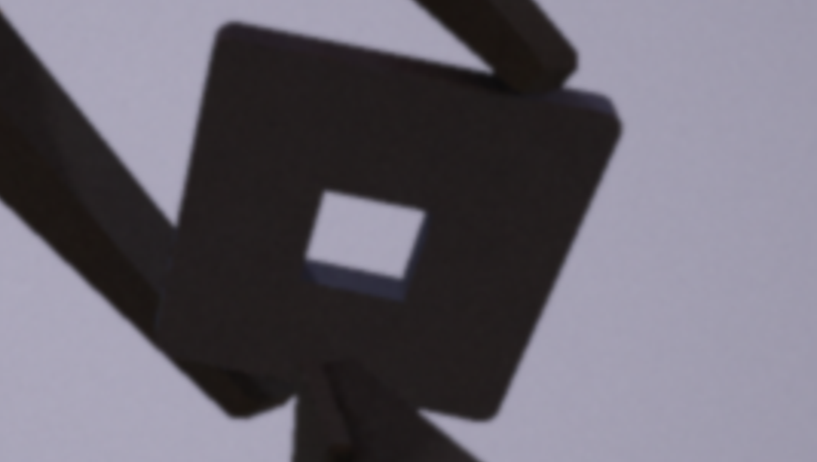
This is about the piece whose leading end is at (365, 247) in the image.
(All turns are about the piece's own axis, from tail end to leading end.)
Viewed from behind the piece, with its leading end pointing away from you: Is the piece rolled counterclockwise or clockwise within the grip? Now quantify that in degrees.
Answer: 20° clockwise

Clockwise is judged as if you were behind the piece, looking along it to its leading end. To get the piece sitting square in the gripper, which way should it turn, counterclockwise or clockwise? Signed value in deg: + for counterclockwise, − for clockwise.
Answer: 20

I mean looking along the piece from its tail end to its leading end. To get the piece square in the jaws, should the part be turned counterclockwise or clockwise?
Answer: counterclockwise

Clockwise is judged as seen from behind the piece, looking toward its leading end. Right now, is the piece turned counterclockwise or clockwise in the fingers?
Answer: clockwise
